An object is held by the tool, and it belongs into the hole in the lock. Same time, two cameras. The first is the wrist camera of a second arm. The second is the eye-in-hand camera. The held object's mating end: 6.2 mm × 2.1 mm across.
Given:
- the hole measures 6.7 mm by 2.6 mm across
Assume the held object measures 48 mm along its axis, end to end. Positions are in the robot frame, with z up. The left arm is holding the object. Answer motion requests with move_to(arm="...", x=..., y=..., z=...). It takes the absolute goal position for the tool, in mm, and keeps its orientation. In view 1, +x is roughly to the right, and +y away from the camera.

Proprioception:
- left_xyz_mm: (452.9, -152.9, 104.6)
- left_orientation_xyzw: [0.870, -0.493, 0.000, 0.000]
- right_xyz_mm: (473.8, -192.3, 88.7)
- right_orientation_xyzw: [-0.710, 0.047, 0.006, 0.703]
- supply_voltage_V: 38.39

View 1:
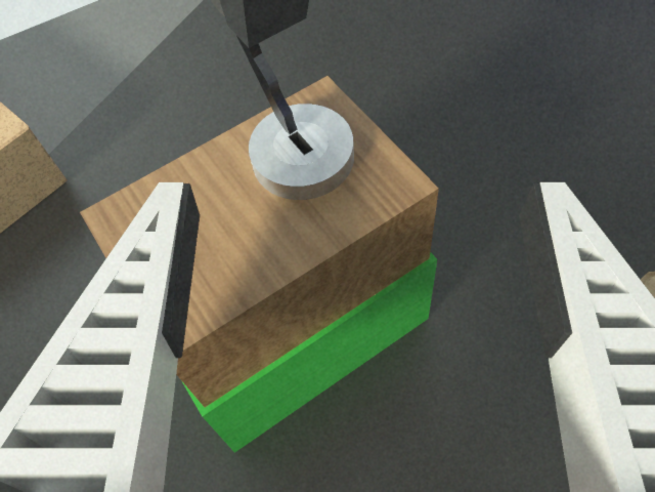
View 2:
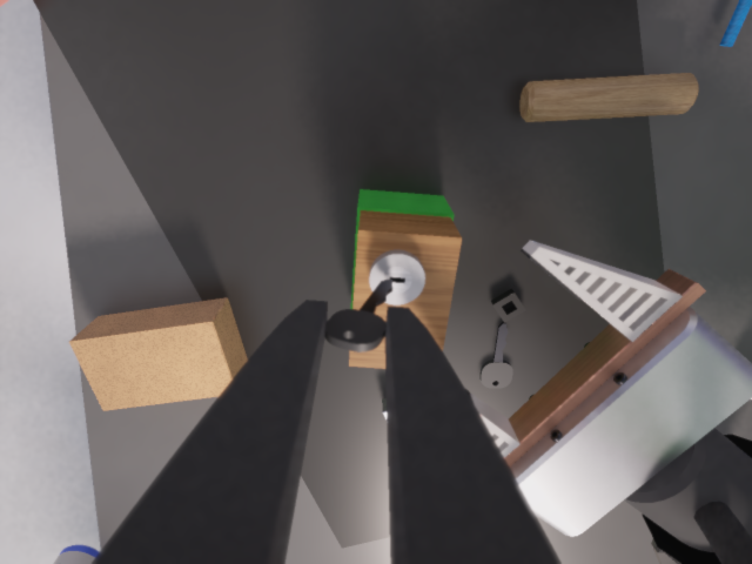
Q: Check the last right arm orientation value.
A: [-0.710, 0.047, 0.006, 0.703]
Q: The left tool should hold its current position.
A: move_to(arm="left", x=452.9, y=-152.9, z=104.6)
